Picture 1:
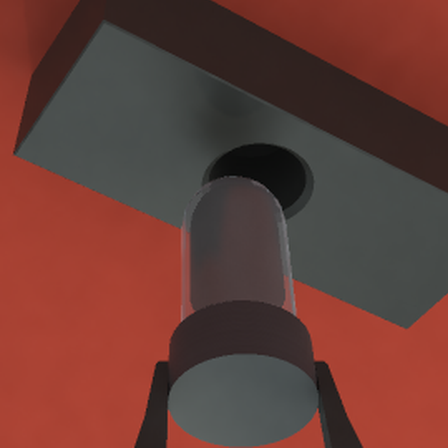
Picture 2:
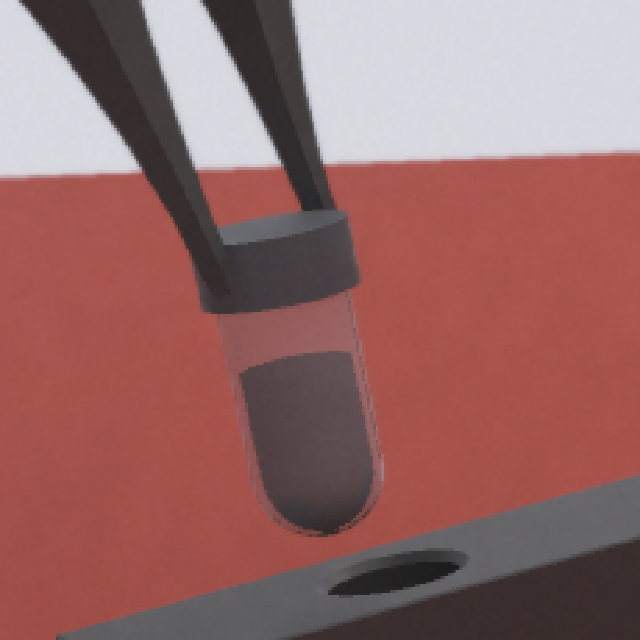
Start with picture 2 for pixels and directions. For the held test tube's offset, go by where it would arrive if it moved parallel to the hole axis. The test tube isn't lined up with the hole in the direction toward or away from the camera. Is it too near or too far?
Too near
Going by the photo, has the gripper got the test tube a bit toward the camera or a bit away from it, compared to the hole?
A bit toward the camera, 0.9 mm.
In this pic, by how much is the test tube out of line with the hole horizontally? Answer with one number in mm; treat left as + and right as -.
+8.7 mm
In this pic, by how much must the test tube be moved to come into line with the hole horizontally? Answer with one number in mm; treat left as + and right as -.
-8.7 mm
